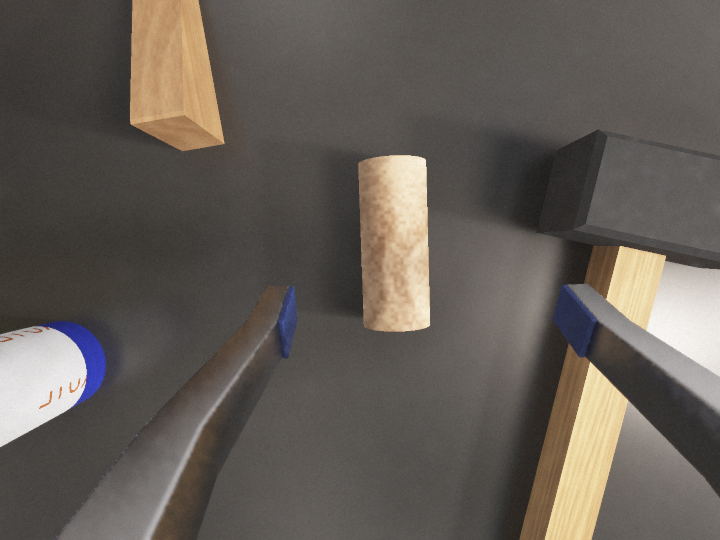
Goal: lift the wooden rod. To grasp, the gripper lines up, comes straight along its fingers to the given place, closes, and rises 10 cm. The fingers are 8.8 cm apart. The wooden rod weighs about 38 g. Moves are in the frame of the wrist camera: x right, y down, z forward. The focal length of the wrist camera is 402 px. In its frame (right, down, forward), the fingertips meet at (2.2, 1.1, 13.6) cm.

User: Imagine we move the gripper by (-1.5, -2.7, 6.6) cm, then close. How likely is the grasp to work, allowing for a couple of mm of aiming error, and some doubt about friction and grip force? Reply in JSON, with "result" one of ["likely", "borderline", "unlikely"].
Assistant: {"result": "likely"}

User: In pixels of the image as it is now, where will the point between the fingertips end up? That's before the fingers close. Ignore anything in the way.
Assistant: (373, 237)
